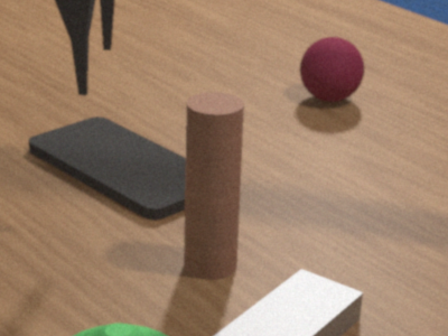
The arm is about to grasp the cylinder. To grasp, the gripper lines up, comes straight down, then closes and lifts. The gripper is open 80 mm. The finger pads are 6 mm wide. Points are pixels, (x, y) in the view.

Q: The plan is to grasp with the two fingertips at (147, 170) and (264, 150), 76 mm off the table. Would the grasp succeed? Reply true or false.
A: true
